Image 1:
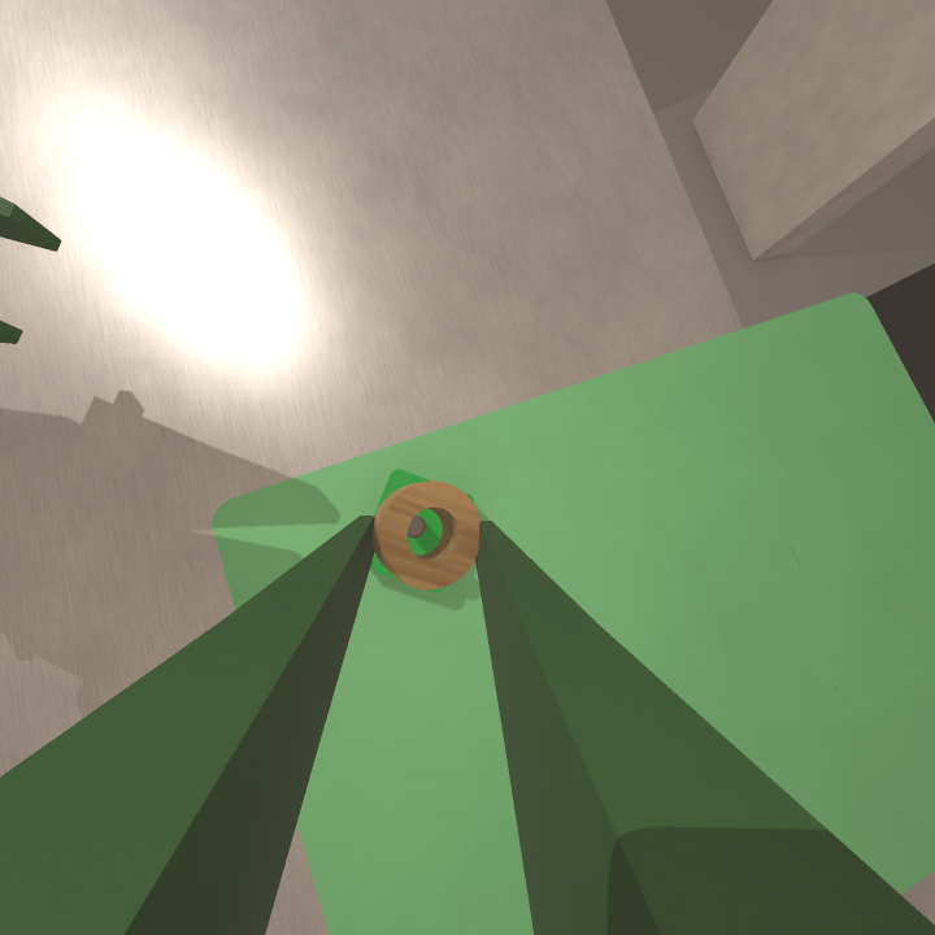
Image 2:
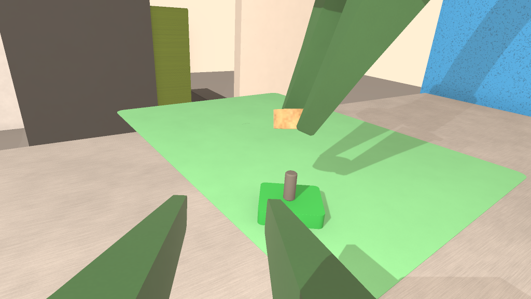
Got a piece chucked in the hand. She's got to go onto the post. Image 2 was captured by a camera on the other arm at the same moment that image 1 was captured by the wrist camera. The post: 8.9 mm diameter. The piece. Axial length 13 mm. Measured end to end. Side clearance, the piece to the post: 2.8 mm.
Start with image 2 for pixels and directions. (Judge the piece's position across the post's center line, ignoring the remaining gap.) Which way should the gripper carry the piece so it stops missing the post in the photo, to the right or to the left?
It should carry it to the right.
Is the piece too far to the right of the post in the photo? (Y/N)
N
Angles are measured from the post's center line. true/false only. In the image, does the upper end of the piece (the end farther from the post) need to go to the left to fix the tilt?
false
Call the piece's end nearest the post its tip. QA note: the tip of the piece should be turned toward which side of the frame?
Left
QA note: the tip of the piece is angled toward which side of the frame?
Right
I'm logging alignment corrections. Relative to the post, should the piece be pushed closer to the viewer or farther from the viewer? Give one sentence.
It should be pushed closer to the viewer.
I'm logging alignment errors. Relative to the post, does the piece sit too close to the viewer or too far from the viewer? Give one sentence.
It sits too far from the viewer.
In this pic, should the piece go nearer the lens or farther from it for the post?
Nearer
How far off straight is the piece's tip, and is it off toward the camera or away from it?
17.3°, toward the camera
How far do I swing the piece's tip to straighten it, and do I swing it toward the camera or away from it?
17.3°, away from the camera
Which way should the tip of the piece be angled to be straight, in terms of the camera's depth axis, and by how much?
Away from the camera, 17.3°
